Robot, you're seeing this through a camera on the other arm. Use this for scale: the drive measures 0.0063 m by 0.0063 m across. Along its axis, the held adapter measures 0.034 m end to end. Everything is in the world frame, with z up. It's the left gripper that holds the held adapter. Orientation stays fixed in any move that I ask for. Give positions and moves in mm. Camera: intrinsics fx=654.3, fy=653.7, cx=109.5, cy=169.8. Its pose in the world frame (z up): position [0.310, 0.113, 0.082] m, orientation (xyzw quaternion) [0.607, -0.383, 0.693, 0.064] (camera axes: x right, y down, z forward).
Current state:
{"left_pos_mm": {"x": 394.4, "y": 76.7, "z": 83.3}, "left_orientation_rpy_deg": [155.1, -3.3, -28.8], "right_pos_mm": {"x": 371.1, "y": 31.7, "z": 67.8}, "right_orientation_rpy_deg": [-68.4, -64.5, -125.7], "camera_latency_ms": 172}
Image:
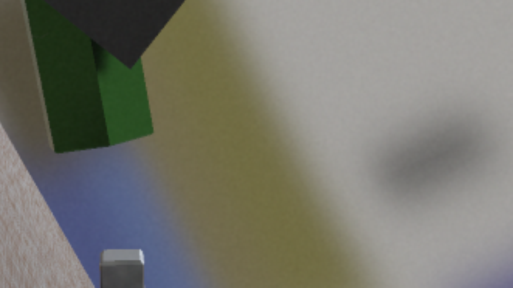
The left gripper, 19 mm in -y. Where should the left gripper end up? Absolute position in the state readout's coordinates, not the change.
{"x": 394.4, "y": 57.7, "z": 83.3}
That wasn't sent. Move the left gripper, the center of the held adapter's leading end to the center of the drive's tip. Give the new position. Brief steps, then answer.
Now at {"x": 394.4, "y": 76.7, "z": 83.3}
Move by {"x": -6.8, "y": -14.8, "z": -4.8}
x: 394.4 - 6.8 = 387.6
y: 76.7 - 14.8 = 61.9
z: 83.3 - 4.8 = 78.5
Final answer: {"x": 387.6, "y": 61.9, "z": 78.5}
